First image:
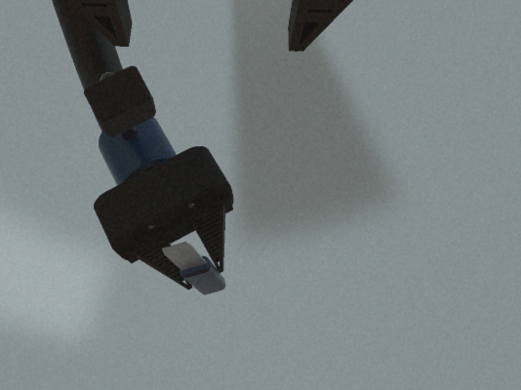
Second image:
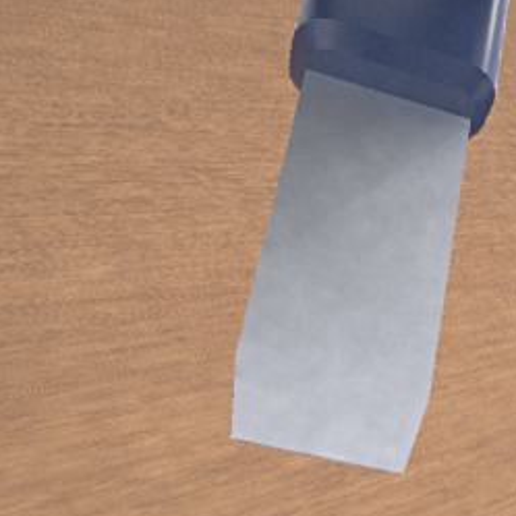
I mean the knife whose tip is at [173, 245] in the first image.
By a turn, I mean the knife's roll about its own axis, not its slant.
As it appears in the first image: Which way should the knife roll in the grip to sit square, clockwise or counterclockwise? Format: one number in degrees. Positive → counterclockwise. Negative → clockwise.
16
